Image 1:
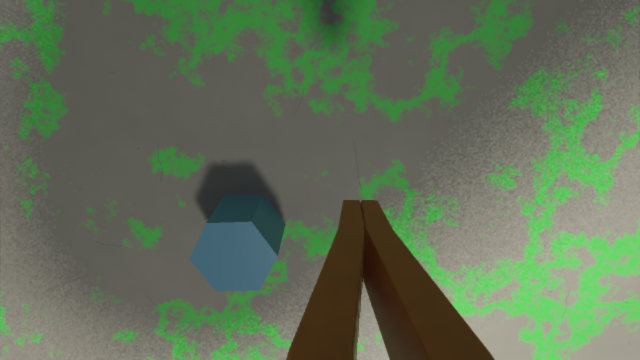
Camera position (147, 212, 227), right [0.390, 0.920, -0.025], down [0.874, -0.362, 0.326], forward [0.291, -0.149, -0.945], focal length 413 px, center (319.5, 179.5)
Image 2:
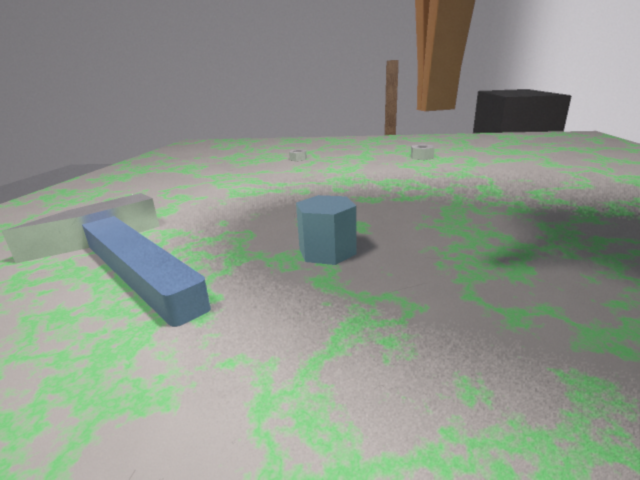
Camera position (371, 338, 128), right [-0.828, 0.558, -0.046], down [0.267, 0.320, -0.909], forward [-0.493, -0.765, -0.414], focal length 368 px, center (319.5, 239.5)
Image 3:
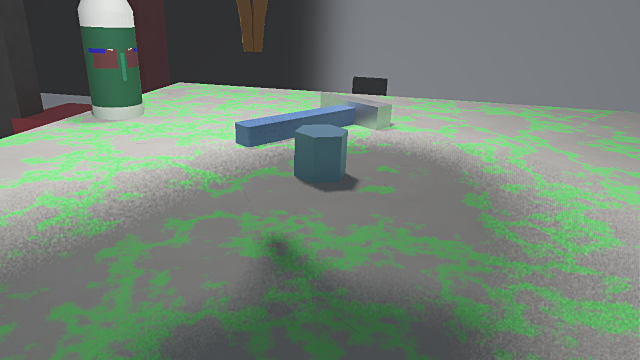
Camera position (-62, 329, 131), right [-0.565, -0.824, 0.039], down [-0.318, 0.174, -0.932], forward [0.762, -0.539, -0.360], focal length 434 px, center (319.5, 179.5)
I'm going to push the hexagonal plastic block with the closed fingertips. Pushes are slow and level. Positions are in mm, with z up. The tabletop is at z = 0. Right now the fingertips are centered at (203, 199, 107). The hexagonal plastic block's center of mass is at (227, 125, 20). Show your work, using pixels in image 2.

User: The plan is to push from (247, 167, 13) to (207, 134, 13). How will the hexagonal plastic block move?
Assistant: Center of mass: (326, 228)
Path: (339, 264) to (354, 233)
Looking along the push, its line passes 20 mm right of the center of mass.
Pushing on the right turns it counterclockwise.
Answer: It slides, and turns counterclockwise by about 50° (seen from above).
